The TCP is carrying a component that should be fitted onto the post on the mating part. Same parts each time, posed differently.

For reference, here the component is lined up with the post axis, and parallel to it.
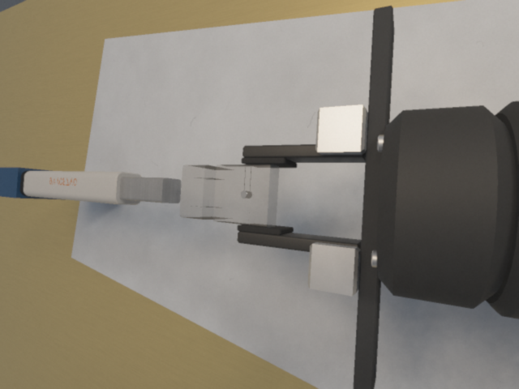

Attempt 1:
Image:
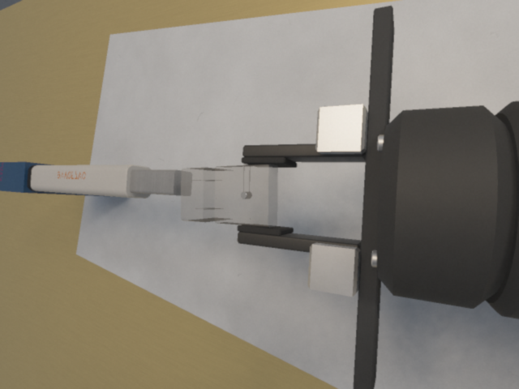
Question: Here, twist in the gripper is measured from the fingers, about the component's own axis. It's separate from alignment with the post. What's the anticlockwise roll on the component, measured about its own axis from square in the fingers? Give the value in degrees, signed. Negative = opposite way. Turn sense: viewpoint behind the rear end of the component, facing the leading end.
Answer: 2.8

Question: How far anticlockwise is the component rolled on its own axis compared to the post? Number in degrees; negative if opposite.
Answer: 2.8
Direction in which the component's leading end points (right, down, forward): [-0.86, -0.01, 0.51]

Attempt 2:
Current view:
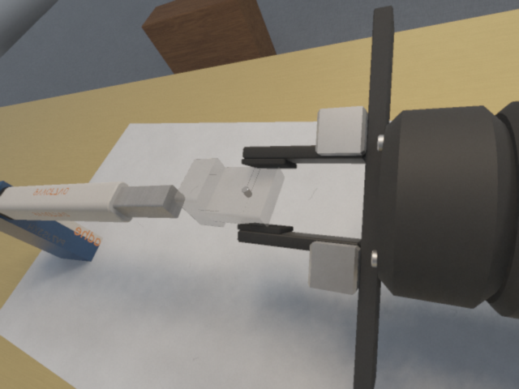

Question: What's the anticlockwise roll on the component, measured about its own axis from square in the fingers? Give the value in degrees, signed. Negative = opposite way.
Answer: -31.6

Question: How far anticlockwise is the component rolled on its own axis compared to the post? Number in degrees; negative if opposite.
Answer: -1.8
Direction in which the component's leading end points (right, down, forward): [-0.86, -0.04, 0.51]

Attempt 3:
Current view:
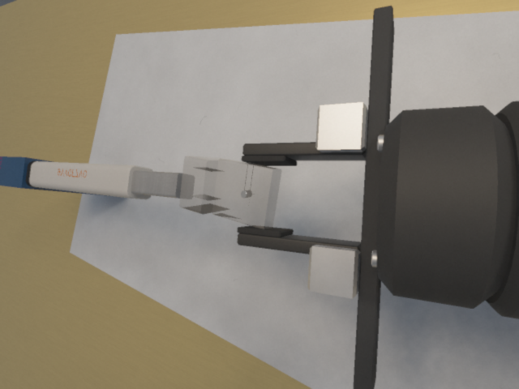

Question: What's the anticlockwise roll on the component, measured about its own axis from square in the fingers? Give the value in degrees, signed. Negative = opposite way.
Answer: 6.8

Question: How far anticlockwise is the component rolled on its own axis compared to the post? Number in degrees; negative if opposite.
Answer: 9.0
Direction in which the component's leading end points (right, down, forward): [-0.84, -0.21, 0.49]

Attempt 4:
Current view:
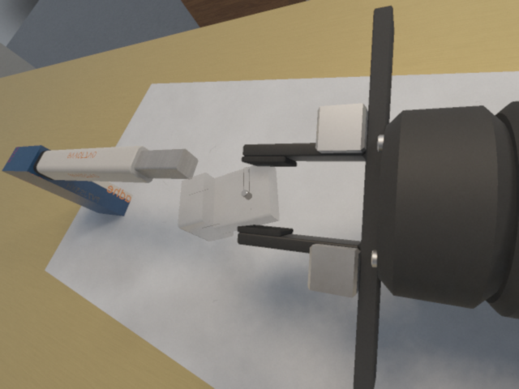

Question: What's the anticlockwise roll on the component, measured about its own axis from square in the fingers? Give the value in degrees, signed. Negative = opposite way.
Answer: -21.0

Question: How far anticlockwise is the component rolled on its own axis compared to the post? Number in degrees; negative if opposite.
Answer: 1.9
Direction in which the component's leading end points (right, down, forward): [-0.88, 0.24, 0.41]

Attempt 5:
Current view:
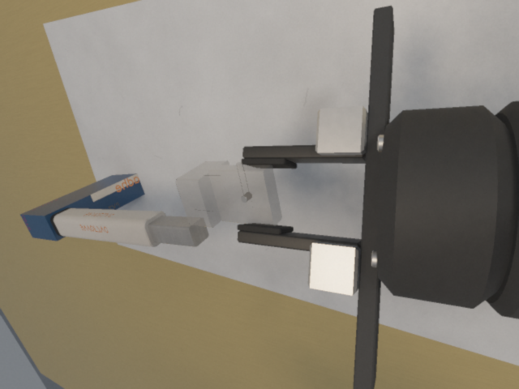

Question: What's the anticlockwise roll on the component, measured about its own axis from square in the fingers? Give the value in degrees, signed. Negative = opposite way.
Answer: 29.0

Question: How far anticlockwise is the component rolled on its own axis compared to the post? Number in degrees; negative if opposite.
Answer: 2.3
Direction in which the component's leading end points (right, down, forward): [-0.86, -0.04, 0.51]

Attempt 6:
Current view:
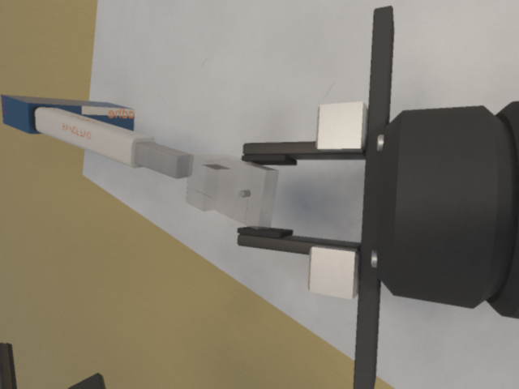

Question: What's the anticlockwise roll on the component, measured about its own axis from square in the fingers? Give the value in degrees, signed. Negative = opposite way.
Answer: 8.6

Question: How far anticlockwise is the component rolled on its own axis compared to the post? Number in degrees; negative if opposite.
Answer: -1.3
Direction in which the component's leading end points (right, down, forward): [-0.71, -0.27, 0.65]

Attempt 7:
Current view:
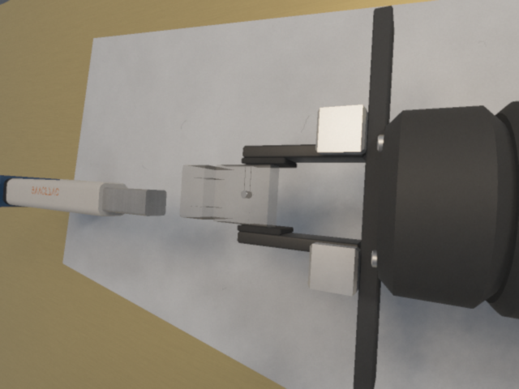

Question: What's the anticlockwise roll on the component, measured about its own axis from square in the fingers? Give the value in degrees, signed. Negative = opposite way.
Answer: 0.0

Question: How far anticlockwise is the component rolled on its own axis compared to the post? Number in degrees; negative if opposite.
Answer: -0.9
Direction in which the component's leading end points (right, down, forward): [-0.86, -0.04, 0.51]
